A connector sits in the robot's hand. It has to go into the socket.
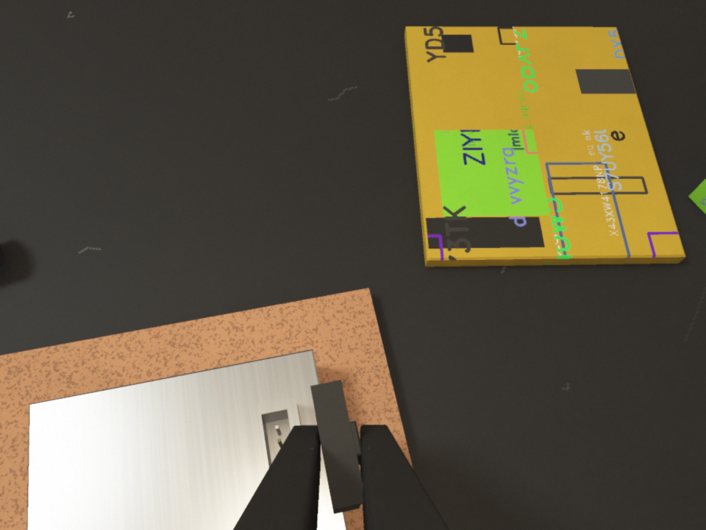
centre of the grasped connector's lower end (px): (336, 461)
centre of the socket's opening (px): (281, 459)
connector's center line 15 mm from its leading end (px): (337, 450)
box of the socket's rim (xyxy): [261, 409, 303, 513]
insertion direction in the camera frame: [-0.03, 0.44, 0.90]
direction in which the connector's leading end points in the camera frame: [-0.03, 0.44, 0.90]
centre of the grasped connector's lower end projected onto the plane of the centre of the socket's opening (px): (336, 461)
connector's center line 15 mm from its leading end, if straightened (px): (337, 450)
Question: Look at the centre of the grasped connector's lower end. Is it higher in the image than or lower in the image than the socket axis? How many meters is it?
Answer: 0.000 m
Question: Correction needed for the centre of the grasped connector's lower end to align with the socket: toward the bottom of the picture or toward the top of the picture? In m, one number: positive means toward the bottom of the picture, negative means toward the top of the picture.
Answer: 0.000
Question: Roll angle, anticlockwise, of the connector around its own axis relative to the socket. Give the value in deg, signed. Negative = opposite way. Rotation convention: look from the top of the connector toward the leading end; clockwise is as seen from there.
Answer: 0
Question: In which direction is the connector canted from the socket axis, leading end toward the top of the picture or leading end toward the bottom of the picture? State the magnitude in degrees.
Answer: 0 degrees
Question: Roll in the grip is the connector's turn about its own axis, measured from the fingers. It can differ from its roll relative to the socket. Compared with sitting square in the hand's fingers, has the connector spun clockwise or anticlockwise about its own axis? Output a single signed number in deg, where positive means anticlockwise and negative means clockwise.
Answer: 11
